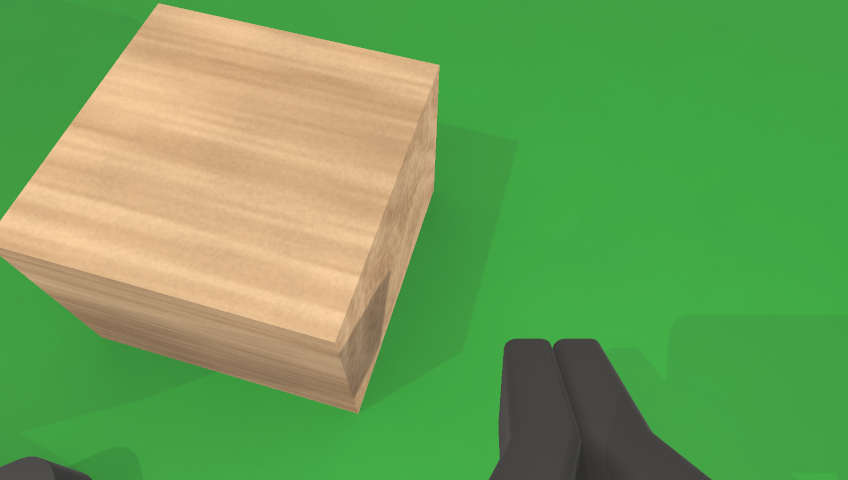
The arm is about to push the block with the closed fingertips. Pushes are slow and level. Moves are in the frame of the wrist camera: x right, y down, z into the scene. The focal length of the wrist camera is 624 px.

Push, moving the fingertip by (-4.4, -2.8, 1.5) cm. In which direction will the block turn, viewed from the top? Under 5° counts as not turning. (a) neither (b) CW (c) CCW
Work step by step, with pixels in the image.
The push goes from (547, 387) to (315, 235).
In the image, it goes mostly left.
The center of mass is at (259, 210). Projected to the push's height, it's at (250, 188).
The push's line passes through the center of mass.
Pushing left, through the center of mass, slides it with almost no turn.
Answer: a

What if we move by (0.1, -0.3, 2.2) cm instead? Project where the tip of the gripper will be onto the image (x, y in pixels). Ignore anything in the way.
(534, 351)

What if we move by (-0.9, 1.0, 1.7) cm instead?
(489, 415)

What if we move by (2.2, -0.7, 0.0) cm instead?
(670, 350)

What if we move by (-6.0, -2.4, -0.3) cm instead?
(209, 255)
